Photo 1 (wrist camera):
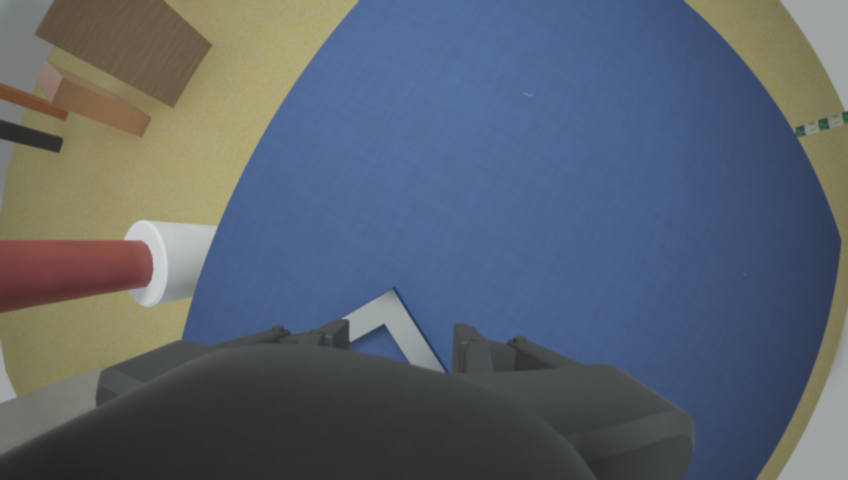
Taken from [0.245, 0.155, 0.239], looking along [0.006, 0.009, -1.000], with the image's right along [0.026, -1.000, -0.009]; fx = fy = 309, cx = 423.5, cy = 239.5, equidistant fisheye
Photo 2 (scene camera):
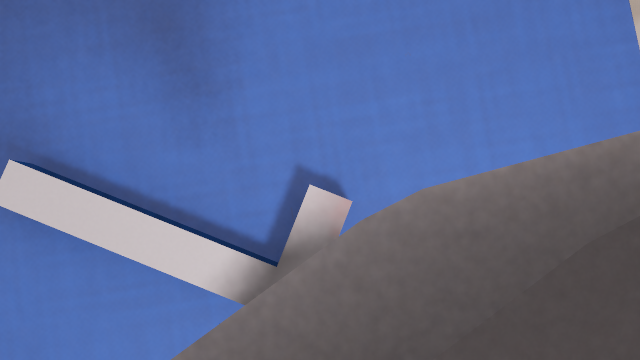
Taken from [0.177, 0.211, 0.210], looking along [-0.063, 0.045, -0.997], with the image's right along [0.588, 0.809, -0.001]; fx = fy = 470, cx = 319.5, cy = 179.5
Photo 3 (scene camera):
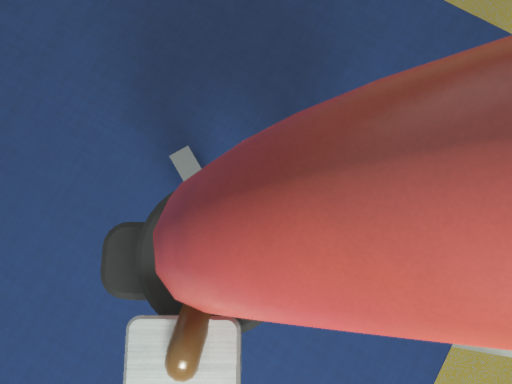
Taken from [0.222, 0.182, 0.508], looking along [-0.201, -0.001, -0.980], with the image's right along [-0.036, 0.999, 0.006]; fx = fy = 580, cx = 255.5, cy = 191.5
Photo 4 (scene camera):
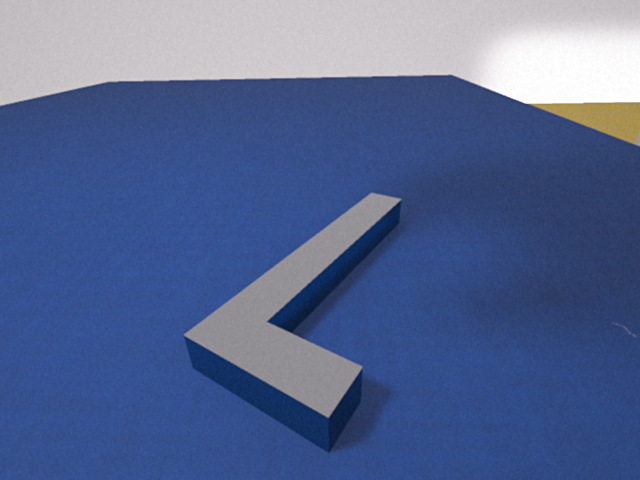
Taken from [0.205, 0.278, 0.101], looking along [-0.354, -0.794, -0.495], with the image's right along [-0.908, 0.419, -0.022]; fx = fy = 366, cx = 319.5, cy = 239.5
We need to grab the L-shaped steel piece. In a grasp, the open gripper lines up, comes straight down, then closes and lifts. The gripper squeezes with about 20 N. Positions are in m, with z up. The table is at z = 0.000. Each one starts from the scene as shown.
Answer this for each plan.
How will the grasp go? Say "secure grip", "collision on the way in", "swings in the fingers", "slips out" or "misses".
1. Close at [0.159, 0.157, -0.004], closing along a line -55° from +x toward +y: collision on the way in
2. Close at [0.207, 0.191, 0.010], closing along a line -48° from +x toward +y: collision on the way in
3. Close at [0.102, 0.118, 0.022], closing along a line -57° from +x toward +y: misses
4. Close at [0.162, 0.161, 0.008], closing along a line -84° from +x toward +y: secure grip
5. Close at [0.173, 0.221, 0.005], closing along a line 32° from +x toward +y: secure grip
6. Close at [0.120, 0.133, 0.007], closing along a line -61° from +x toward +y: secure grip
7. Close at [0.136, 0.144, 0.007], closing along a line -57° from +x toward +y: secure grip
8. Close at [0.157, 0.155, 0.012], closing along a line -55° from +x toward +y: secure grip
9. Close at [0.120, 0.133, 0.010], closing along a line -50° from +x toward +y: secure grip
